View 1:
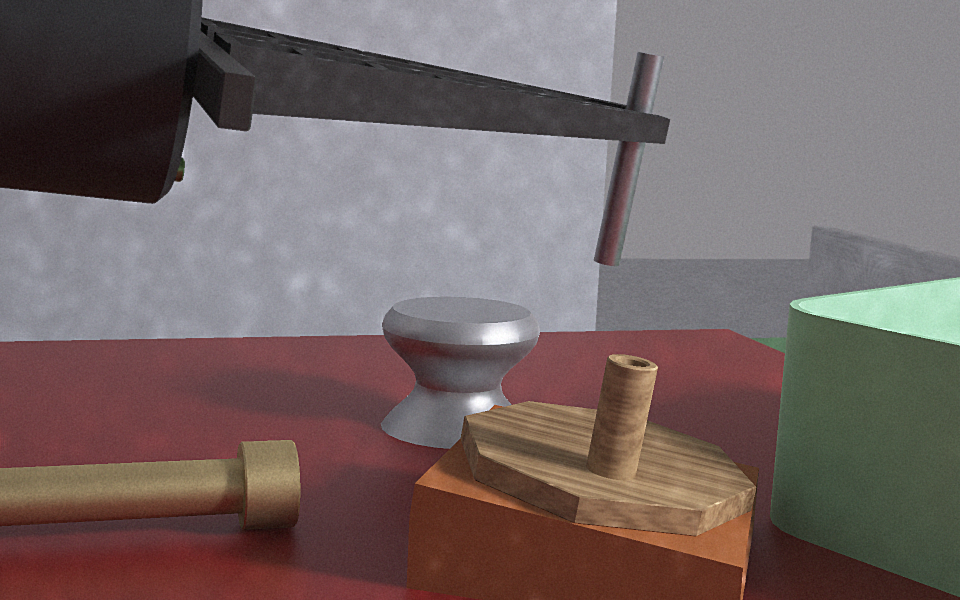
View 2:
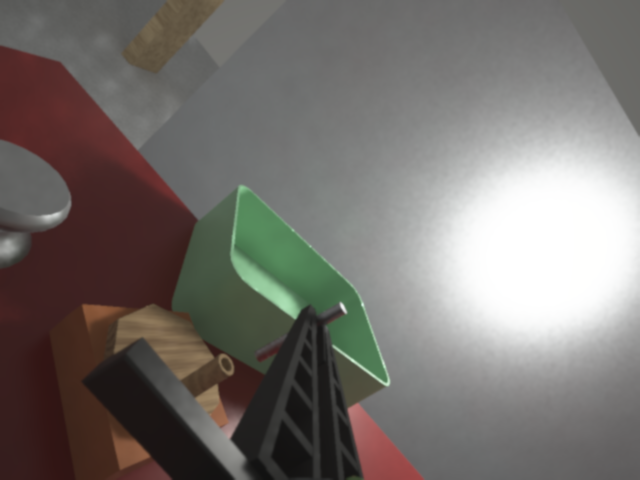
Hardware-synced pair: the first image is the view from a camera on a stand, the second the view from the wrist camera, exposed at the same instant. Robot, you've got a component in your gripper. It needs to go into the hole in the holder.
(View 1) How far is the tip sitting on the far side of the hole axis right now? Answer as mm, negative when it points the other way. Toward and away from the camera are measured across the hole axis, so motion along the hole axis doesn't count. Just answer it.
-6.8
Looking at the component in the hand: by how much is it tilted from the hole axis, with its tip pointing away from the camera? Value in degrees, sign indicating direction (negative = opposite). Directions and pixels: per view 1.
2
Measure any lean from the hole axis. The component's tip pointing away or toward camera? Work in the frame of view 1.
away
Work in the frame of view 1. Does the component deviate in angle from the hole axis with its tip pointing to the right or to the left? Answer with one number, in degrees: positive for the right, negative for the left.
-1
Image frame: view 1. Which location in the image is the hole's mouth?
[632, 361]
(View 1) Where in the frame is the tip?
[606, 262]
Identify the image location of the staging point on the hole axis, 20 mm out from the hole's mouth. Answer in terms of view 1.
[647, 285]
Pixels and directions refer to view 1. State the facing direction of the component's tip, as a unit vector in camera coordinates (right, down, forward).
[-0.18, 0.95, 0.25]
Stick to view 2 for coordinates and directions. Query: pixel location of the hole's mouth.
[226, 364]
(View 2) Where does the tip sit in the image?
[258, 356]
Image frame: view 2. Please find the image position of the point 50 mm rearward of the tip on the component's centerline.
[340, 309]
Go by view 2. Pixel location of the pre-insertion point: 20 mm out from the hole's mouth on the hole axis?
[254, 346]
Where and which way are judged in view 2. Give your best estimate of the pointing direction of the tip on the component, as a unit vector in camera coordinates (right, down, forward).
[-0.85, 0.52, 0.13]
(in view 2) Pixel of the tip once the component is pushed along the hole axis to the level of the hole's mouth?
[220, 380]
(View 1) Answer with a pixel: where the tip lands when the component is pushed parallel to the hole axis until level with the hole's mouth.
[587, 358]
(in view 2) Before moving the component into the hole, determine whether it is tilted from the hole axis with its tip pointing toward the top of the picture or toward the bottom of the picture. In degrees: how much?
Up, 2°
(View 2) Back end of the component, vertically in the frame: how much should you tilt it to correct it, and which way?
2°, up
